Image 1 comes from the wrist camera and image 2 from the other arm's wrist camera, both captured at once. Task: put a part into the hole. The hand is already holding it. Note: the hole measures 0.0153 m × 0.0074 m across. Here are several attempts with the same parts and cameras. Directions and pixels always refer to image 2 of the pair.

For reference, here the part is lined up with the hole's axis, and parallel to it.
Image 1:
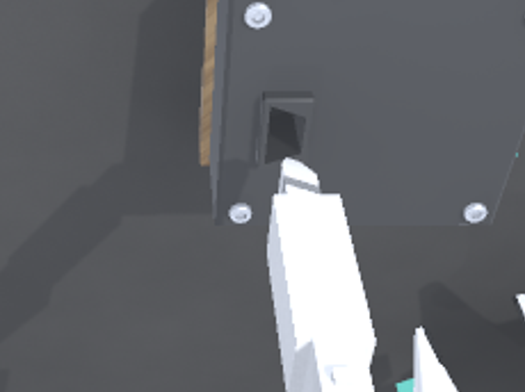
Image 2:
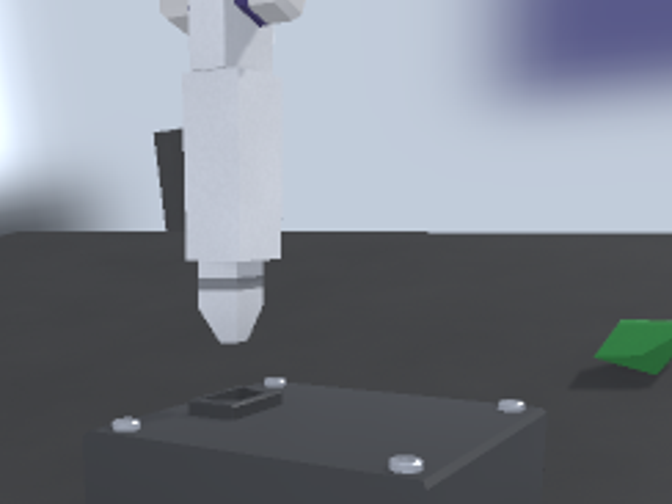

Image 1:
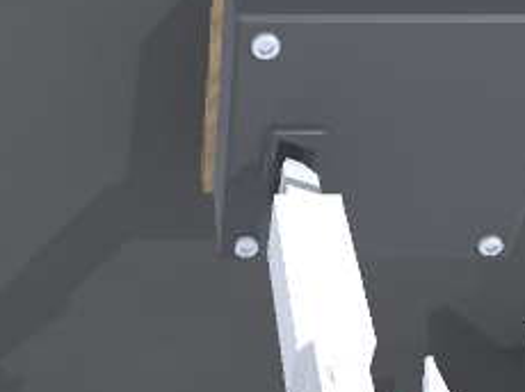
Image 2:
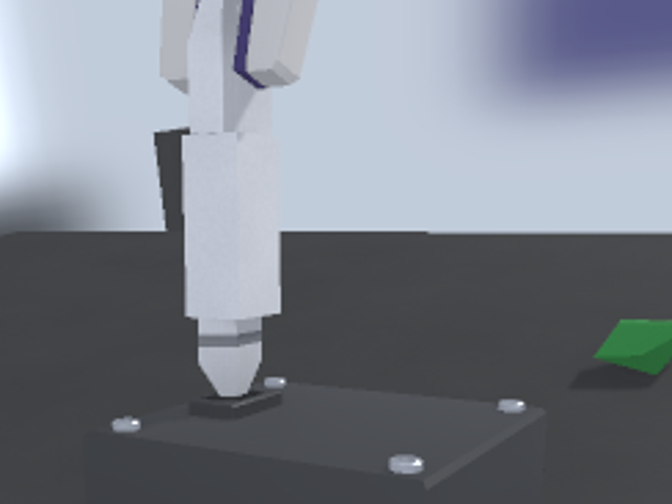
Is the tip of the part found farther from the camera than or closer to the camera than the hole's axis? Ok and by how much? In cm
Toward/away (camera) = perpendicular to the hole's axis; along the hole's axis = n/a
0.0 cm

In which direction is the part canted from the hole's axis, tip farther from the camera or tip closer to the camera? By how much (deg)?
0°

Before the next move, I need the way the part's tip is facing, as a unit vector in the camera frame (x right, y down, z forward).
[0.01, 0.97, 0.24]

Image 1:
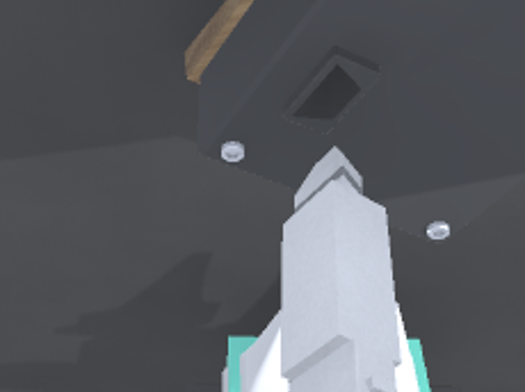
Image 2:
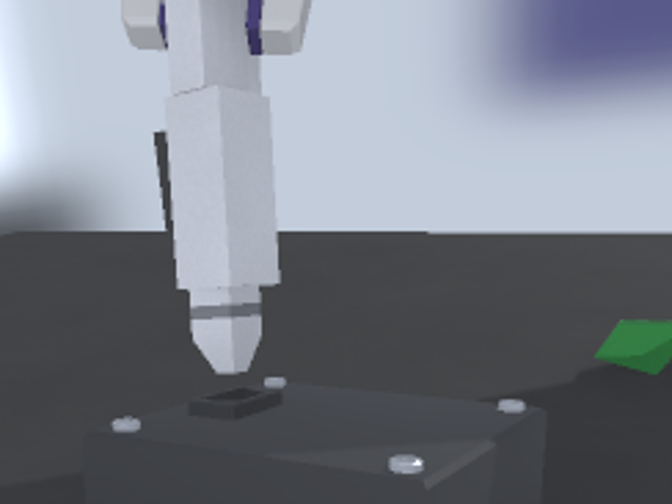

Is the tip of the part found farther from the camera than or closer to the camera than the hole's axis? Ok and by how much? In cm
Closer, 1.0 cm

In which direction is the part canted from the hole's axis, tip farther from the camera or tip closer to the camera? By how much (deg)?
Closer, 4°

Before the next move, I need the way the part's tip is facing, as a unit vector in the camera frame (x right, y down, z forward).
[0.06, 0.98, 0.17]

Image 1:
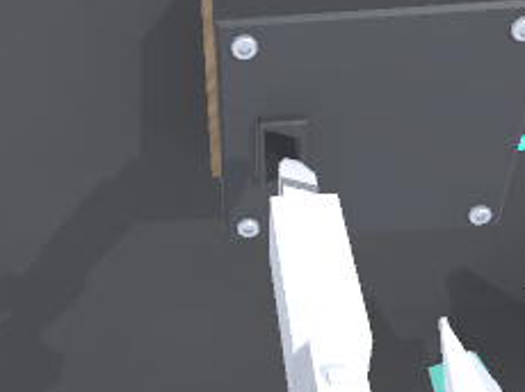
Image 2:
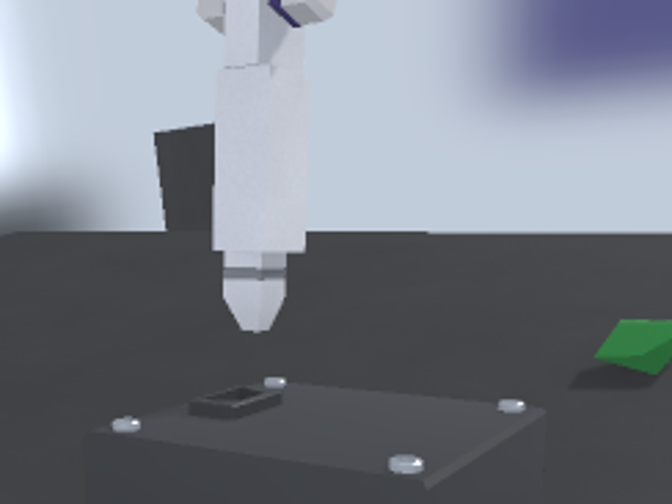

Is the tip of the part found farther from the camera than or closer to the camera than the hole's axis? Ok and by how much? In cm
Farther, 0.6 cm

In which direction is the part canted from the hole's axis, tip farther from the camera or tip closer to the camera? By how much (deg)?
Closer, 1°

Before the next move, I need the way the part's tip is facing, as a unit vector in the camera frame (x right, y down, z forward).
[-0.03, 0.98, 0.22]

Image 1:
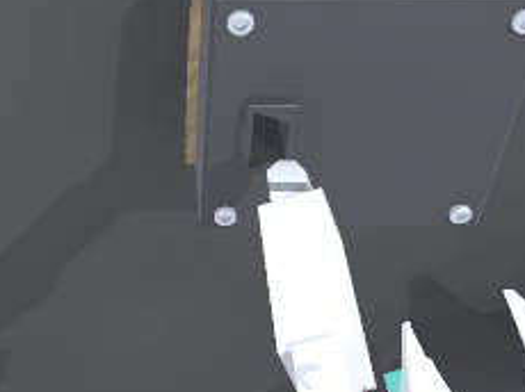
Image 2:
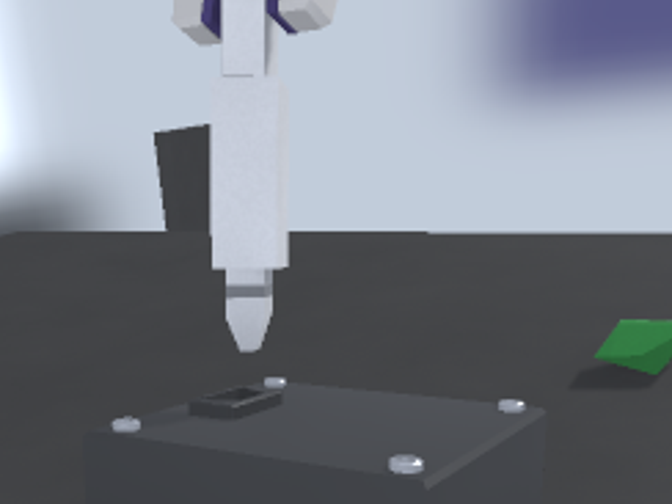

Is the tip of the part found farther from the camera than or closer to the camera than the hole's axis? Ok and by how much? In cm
Closer, 0.1 cm

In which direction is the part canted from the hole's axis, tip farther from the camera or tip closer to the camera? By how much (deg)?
Closer, 2°

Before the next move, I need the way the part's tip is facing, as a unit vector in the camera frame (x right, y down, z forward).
[0.00, 0.98, 0.21]
